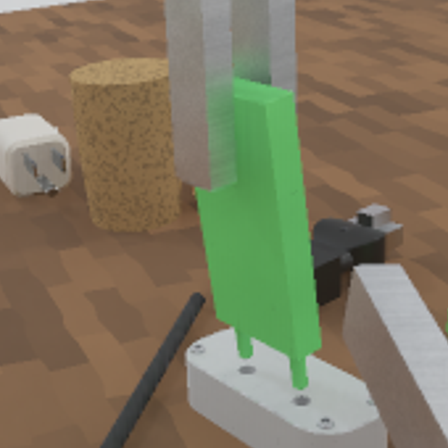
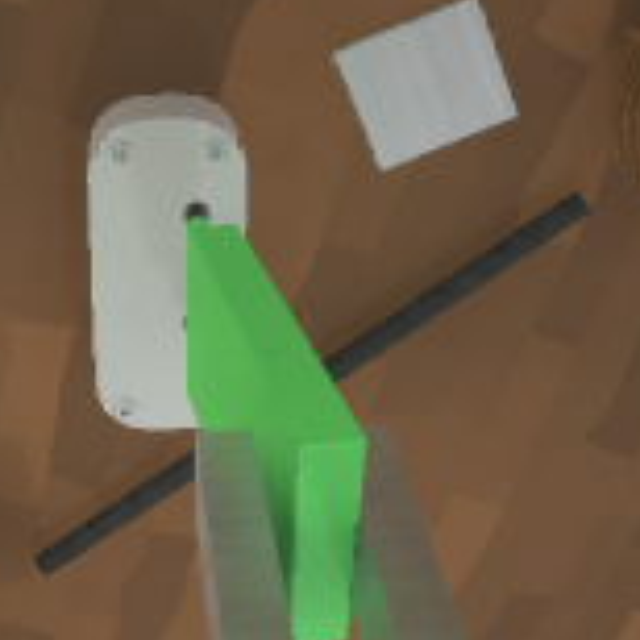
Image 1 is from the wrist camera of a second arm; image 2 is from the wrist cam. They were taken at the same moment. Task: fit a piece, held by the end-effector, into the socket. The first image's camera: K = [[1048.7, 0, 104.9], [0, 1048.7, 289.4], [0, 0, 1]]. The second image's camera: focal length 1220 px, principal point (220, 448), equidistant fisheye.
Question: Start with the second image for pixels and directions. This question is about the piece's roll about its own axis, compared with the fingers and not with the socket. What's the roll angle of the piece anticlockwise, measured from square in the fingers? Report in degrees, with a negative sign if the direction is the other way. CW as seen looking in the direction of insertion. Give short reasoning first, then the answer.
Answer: Across its tip, its midline runs from (186, 283) to (207, 281)
Square in the fingers, that would run from (186, 283) to (207, 281)
So it's rolled about 0°
=> 0
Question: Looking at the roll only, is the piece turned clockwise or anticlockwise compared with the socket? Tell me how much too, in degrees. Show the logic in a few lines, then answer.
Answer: Across its tip, its midline runs from (186, 283) to (207, 281)
Matched to the socket, that would run from (186, 283) to (207, 281)
So it's rolled about 0°
=> 0 deg
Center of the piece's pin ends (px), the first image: (272, 370)
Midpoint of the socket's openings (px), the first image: (273, 385)
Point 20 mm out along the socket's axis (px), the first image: (272, 317)
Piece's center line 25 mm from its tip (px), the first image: (261, 289)
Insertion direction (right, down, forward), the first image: [0.09, 0.90, 0.42]
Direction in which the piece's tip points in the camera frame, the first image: [0.19, 0.85, 0.48]
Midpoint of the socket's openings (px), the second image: (196, 269)
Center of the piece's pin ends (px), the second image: (196, 282)
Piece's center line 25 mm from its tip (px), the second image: (228, 347)
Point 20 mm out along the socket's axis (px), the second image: (205, 320)
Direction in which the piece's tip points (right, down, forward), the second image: [-0.22, -0.53, 0.82]
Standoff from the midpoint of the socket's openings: 3.9 mm
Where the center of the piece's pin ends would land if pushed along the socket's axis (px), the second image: (195, 273)
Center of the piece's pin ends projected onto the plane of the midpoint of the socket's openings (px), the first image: (273, 383)
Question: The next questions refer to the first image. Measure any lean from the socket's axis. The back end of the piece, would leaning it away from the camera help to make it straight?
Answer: Yes
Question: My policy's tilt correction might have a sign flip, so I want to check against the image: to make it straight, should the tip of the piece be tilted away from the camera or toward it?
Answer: The tip should be tilted toward the camera.
